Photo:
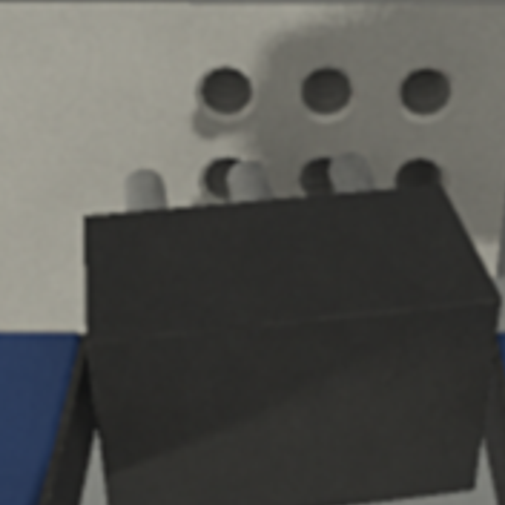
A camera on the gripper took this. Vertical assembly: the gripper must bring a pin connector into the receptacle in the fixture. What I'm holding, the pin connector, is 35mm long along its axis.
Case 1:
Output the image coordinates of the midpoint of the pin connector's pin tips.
(248, 220)
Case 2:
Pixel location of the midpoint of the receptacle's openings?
(325, 139)
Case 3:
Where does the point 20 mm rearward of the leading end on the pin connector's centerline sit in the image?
(274, 325)
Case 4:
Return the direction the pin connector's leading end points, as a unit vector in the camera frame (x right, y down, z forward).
[-0.17, -0.55, 0.82]
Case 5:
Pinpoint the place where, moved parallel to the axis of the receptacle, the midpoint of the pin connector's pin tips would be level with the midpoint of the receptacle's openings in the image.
(250, 187)
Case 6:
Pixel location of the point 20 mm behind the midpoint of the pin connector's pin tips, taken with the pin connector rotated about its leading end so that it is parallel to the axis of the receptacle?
(243, 316)
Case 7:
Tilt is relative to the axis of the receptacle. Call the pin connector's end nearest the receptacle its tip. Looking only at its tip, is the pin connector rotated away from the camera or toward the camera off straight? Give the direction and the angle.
Toward the camera, 4°
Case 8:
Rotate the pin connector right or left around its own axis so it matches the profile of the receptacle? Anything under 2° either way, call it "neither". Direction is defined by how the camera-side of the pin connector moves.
neither
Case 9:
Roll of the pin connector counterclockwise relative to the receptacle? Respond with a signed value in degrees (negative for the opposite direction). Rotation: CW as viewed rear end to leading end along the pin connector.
1
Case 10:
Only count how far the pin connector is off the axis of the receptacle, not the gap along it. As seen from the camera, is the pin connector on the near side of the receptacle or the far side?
far
